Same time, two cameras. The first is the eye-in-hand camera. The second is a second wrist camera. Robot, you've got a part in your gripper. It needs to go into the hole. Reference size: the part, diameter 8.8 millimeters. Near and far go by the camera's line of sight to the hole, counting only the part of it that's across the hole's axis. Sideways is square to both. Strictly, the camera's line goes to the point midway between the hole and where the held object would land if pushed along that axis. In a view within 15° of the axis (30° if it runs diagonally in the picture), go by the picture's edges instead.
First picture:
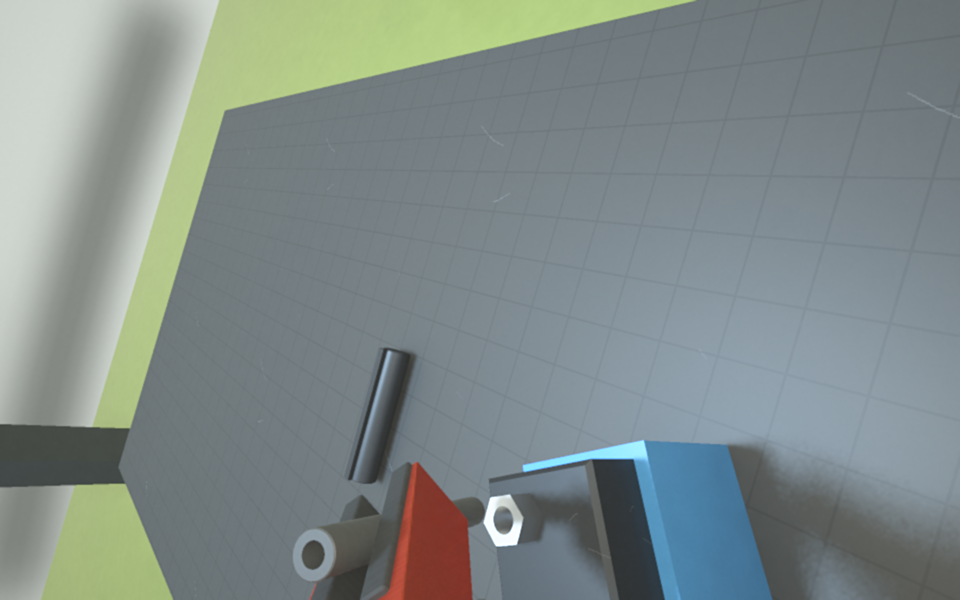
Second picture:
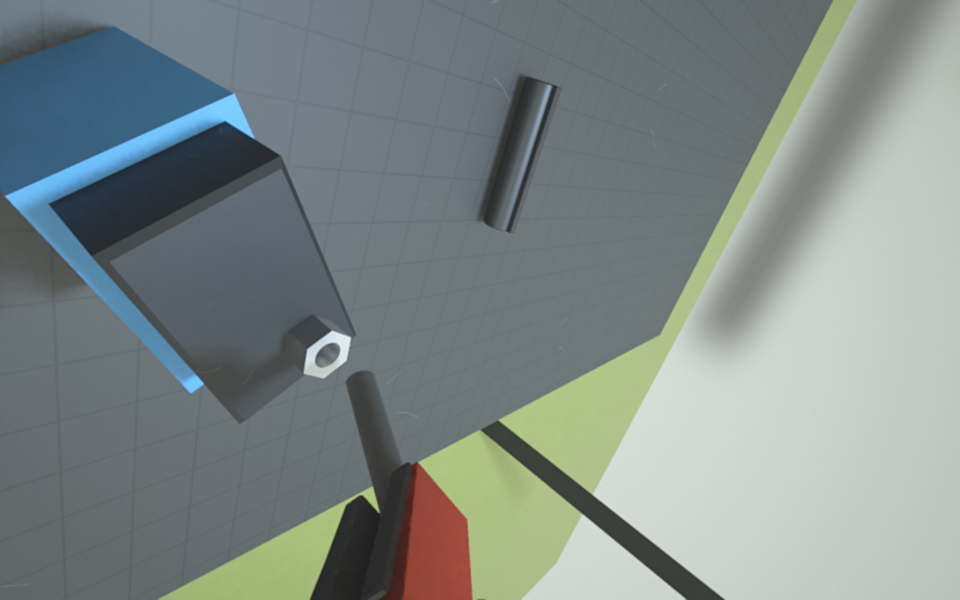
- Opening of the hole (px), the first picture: (503, 520)
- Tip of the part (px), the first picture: (471, 511)
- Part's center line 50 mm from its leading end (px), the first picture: (400, 530)
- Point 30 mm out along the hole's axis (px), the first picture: (435, 529)
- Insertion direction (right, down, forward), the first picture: [0.68, 0.20, 0.70]
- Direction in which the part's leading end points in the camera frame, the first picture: [0.31, 0.27, 0.91]
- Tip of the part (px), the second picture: (360, 380)
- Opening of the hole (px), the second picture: (327, 355)
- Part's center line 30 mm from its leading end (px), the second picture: (385, 465)
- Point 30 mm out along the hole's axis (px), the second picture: (391, 412)
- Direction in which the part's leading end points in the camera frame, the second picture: [-0.37, -0.64, 0.68]
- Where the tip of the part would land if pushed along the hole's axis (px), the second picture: (336, 358)
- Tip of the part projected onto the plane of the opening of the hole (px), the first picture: (497, 508)
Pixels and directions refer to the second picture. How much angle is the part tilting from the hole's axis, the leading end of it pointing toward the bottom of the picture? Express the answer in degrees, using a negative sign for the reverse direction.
-23
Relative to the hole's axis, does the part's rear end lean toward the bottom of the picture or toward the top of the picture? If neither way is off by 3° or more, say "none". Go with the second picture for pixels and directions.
Down
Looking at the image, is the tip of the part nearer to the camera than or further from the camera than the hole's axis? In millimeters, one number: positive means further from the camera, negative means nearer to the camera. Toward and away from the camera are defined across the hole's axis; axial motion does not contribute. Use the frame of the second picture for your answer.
4.2
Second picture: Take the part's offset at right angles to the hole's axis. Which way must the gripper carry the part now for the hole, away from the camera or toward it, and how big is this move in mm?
Toward the camera, 4.2 mm.
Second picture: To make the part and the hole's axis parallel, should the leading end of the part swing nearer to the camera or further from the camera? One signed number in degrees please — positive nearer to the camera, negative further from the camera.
10
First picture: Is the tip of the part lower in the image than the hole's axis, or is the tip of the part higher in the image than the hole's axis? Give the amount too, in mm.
Higher, 3.9 mm
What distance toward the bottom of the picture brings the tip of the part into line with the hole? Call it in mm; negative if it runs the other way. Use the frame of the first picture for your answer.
3.9
